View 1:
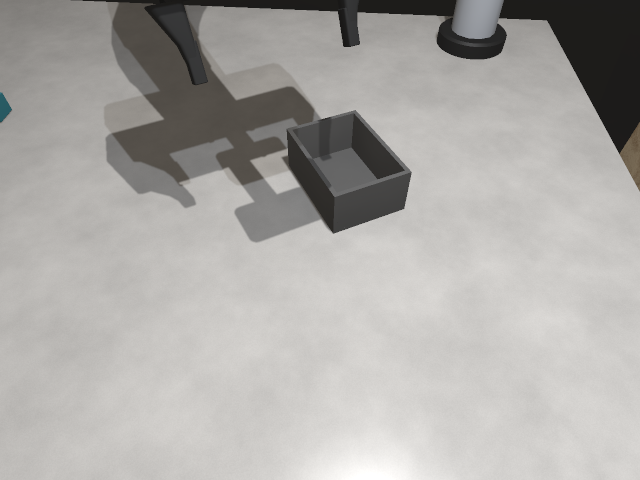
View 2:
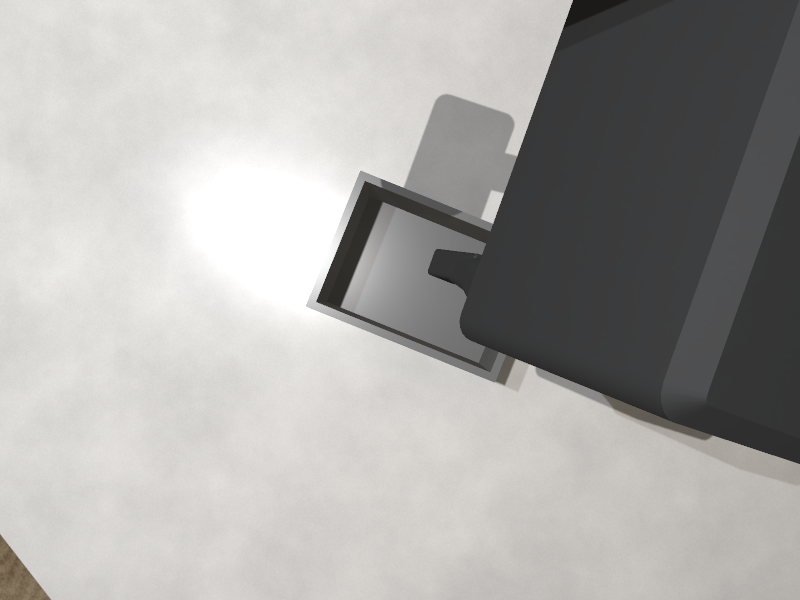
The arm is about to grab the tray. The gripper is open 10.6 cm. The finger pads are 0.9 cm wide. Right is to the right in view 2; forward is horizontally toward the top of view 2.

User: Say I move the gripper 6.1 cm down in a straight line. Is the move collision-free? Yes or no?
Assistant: Yes
